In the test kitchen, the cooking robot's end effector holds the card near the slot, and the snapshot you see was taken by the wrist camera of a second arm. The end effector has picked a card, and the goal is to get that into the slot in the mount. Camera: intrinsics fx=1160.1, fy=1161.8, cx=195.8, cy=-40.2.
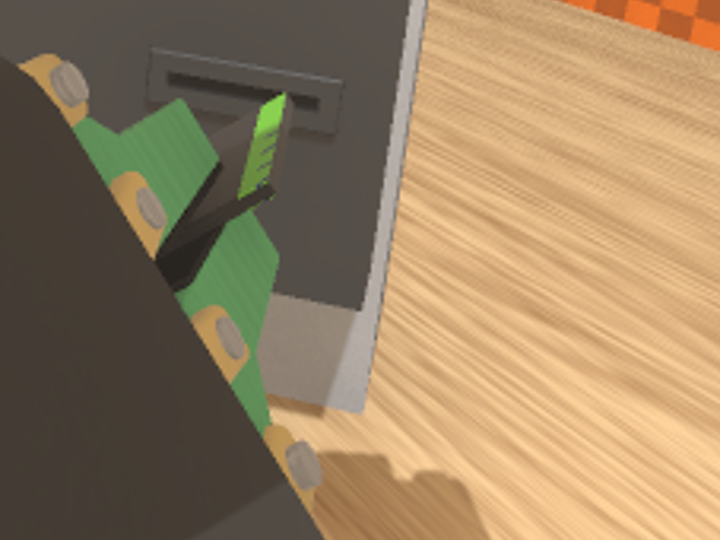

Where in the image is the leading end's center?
[220, 137]
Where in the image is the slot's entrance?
[241, 92]
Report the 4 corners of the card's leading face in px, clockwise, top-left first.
[150, 170], [286, 91], [294, 103], [157, 181]
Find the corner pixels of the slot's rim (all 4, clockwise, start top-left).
[167, 71], [319, 98], [317, 113], [165, 86]
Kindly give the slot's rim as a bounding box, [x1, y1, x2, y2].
[165, 71, 319, 113]
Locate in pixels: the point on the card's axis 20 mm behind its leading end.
[202, 193]
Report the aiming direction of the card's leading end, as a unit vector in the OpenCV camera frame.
[0.14, -0.22, 0.97]
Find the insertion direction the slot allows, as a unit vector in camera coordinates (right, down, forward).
[0.23, -0.15, 0.96]
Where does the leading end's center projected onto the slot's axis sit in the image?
[225, 113]
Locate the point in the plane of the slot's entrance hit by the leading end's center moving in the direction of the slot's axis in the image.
[237, 114]
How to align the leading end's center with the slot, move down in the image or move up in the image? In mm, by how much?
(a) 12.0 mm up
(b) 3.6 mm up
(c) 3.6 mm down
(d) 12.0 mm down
b
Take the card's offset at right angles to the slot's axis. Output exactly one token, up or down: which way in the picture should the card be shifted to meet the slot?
up
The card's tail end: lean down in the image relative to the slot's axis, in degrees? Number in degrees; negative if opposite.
4
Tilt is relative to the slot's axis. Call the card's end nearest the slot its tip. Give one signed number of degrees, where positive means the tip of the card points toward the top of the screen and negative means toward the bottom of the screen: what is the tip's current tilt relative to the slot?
4
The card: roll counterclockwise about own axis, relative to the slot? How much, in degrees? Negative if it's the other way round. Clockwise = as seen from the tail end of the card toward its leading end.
39
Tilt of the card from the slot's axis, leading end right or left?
left
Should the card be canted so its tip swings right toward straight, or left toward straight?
Right
